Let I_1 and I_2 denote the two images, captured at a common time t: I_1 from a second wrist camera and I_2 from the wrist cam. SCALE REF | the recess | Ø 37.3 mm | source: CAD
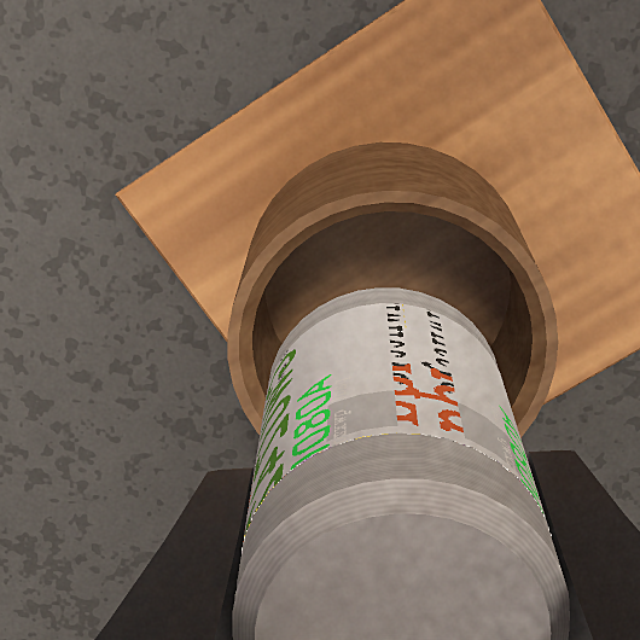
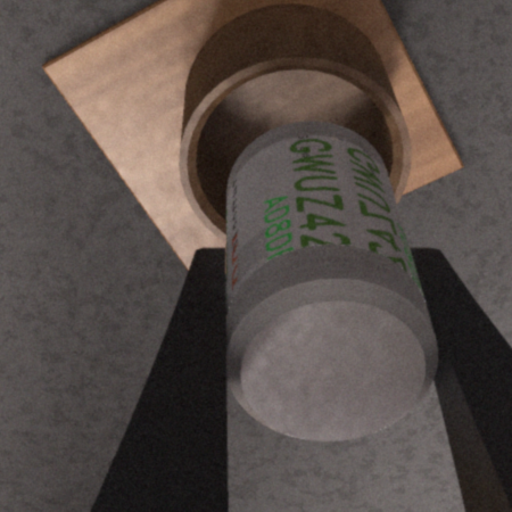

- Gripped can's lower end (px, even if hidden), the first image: [384, 390]
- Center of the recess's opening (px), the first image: [393, 351]
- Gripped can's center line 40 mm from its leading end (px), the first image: [398, 580]
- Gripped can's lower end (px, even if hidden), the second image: [307, 187]
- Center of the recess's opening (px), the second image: [294, 165]
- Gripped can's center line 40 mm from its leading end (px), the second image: [327, 332]
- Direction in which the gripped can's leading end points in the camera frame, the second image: [0.01, -0.50, 0.86]
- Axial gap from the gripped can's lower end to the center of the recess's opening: 0.99 cm
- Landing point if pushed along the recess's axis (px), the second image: [302, 160]
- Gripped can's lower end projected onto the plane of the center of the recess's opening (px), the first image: [382, 358]
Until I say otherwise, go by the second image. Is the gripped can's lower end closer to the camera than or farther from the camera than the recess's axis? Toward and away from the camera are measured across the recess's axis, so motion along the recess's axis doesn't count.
Closer
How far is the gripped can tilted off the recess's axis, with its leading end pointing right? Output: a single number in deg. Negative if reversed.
0
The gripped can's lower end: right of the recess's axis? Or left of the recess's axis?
Right
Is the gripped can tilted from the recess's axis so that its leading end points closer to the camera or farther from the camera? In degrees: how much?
0°
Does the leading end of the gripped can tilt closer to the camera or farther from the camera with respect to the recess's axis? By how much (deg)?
0°
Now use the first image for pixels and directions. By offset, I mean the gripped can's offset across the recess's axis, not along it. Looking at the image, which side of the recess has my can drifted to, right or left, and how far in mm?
Left, 1.5 mm
